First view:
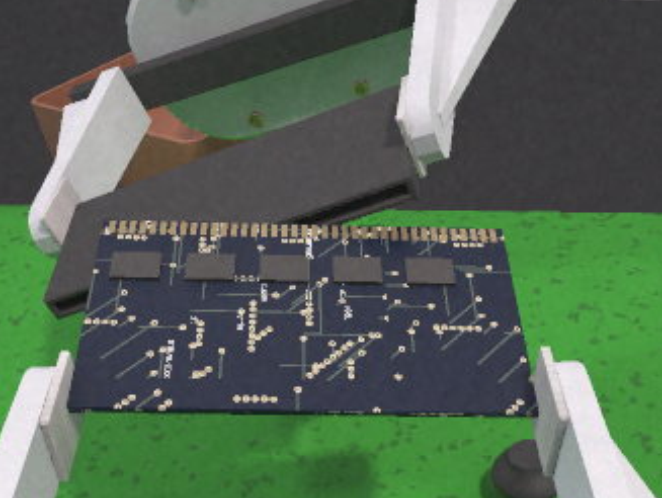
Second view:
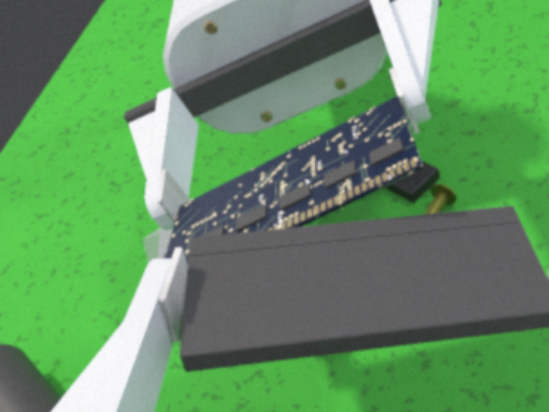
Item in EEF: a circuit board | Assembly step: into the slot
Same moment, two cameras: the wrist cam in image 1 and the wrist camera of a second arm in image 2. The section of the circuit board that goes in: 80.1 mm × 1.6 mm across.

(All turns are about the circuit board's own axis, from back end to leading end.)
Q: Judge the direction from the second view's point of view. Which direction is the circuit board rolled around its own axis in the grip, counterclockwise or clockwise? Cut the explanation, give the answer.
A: Counterclockwise

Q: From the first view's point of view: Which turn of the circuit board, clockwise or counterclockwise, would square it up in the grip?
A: Counterclockwise

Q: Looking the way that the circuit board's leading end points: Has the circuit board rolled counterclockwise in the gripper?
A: No

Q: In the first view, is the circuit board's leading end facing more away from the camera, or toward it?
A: Away

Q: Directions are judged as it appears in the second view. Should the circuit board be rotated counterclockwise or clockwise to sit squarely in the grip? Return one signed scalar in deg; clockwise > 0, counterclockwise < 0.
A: 3.2

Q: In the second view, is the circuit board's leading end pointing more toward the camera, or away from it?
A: Toward
